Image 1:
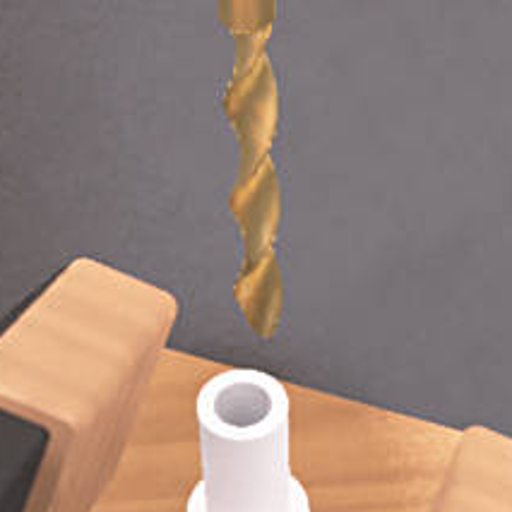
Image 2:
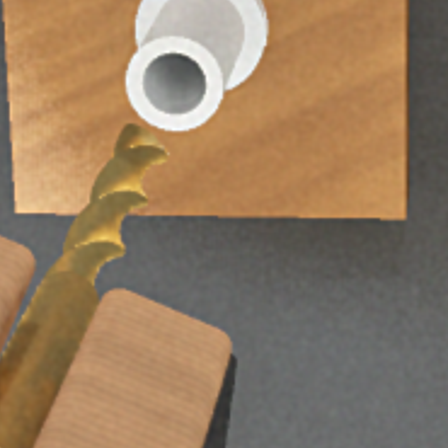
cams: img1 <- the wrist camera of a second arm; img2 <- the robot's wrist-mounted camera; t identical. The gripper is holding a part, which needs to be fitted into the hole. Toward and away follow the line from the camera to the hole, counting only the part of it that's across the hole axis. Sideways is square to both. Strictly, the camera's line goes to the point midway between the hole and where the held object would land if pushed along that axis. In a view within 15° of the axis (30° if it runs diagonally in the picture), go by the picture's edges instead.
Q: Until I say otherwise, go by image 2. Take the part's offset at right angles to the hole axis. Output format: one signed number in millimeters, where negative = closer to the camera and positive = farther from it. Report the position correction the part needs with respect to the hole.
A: -3
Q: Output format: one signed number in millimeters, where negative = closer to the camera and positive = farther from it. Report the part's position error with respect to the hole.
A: 3
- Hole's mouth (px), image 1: (242, 404)
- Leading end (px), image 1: (259, 320)
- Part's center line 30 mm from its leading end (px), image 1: (250, 94)
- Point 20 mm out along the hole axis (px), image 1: (235, 272)
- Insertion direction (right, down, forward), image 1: [-0.07, 0.64, 0.76]
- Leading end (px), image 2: (145, 143)
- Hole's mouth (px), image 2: (174, 83)
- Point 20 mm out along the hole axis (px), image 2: (142, 149)
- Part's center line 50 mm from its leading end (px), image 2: (39, 357)
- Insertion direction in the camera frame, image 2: [0.09, -0.35, 0.93]
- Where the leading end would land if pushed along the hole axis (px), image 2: (162, 108)
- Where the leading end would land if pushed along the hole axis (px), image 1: (262, 390)
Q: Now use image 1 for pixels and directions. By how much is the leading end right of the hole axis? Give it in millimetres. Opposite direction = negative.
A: 2
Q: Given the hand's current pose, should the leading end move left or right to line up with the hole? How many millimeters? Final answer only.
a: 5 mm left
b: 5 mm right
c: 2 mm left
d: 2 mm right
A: c
